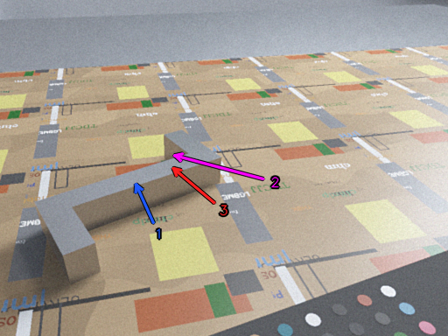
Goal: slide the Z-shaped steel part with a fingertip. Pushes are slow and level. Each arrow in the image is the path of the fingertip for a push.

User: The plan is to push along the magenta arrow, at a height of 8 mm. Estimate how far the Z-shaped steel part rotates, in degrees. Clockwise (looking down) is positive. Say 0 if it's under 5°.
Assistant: -18

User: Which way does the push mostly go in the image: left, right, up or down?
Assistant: left
